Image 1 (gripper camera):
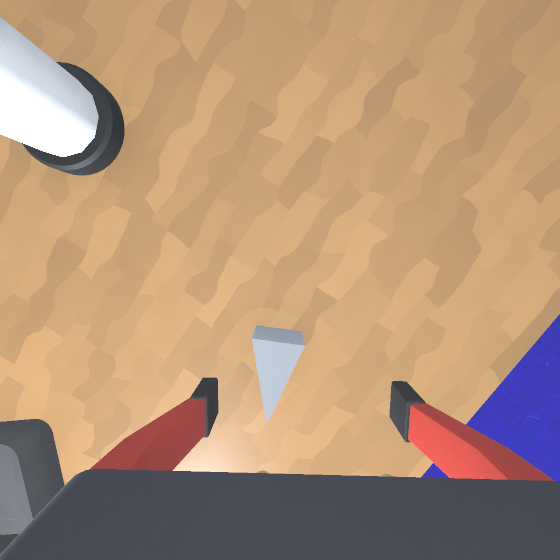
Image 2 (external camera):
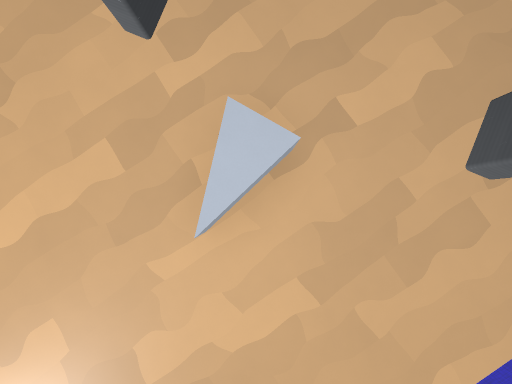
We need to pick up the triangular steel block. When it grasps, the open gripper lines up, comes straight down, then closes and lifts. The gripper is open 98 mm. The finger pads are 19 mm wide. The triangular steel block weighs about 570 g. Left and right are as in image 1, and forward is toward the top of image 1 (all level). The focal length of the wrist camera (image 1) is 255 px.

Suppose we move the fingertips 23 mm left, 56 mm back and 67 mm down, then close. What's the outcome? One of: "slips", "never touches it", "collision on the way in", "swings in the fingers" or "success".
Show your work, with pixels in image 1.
Open fingertips: (213, 412) and (327, 414)
Their height above the table: 51 mm
Way in: clear.
Between the pads: nothing. They close 12 mm short of it.
Answer: never touches it
